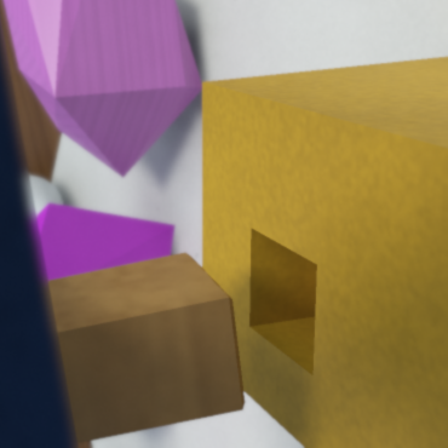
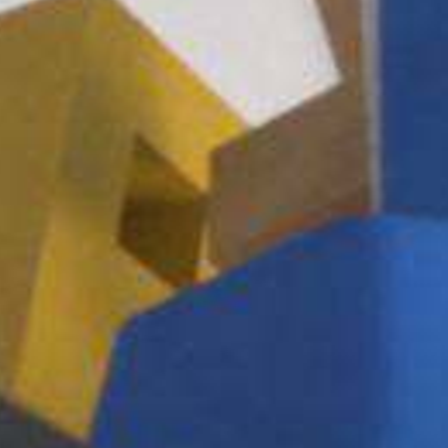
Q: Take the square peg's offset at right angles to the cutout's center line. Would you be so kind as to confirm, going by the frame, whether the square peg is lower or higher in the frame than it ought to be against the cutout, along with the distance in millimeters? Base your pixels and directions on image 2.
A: Lower, 3 mm
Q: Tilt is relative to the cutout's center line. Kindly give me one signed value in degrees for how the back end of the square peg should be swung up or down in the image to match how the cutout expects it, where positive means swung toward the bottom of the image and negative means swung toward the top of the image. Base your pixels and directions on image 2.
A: +10°
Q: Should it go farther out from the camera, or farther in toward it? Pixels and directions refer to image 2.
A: Farther out from the camera, 2 mm.
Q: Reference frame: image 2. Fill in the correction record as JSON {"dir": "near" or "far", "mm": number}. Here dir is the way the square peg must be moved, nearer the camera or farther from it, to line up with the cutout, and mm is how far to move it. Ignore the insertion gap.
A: {"dir": "far", "mm": 2}
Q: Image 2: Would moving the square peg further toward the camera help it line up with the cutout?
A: No
